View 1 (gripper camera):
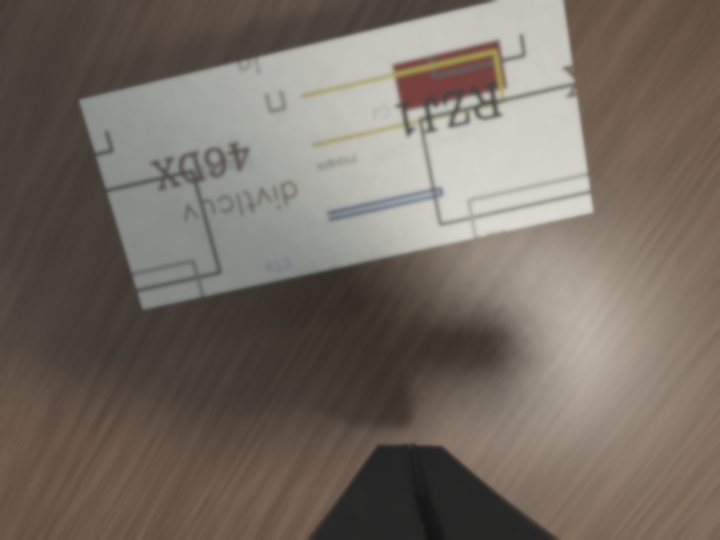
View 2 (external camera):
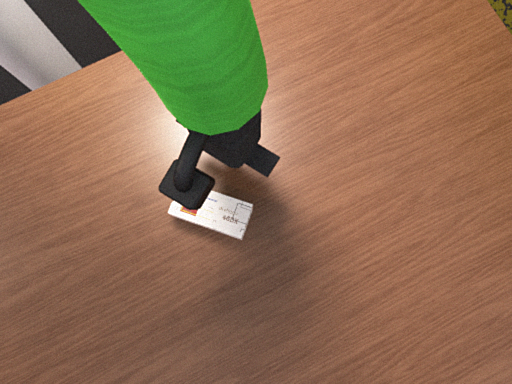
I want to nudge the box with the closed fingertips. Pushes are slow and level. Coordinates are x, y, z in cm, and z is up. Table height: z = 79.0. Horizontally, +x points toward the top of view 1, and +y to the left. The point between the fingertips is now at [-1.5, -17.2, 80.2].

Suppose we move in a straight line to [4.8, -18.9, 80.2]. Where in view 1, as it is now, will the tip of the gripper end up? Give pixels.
[510, 135]

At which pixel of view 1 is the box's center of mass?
[342, 157]

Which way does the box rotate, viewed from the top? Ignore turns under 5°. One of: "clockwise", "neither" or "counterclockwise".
counterclockwise
